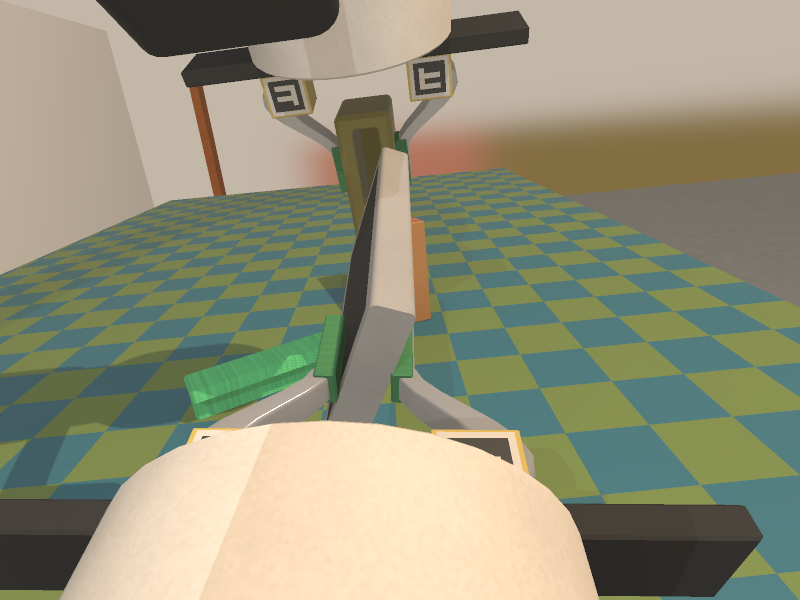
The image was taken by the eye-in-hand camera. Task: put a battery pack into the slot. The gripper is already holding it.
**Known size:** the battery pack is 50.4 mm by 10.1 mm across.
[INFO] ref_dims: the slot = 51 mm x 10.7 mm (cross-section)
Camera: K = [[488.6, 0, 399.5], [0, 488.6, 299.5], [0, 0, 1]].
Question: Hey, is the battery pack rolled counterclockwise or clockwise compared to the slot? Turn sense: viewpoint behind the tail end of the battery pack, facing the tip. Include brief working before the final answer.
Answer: Across its tip, its midline runs from (365, 207) to (389, 214)
Matched to the slot, that would run from (364, 212) to (390, 209)
So it's rolled about 24° clockwise
Final answer: clockwise

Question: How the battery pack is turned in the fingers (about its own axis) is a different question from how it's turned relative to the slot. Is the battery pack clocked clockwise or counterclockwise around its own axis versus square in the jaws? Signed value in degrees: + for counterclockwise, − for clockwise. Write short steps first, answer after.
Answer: Across its tip, its midline runs from (365, 207) to (389, 214)
Square in the fingers, that would run from (364, 210) to (390, 210)
So it's rolled about 17° clockwise
Final answer: -17

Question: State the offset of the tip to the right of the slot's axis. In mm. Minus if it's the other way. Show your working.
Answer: Tip at (377, 210), slot at (374, 188)
Gap along the axis ≈ 21.6 mm
Pushed straight in, it lands at (379, 188)
Its miss has a component of 5.8 px right
Scale that way ≈ 2.33 px/mm
Offset = 5.8 / 2.33 = 2.5 mm
Final answer: 2.5

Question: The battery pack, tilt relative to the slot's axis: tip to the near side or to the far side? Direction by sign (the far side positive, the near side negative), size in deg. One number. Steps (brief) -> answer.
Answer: If it were straight, the battery pack would be seen about 25° from end-on
It's seen about 26° from end-on
Its tail end leans 26 - 25 = 1° to the far side, so its tip points to the near side
Final answer: -1

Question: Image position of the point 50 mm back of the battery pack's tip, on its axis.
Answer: (371, 280)

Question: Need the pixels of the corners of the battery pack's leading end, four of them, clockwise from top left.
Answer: (382, 146), (409, 154), (372, 265), (349, 259)

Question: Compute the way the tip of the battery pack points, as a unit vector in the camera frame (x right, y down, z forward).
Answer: [0.00, -0.59, 0.81]

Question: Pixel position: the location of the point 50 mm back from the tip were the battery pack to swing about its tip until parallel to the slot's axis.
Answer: (369, 280)
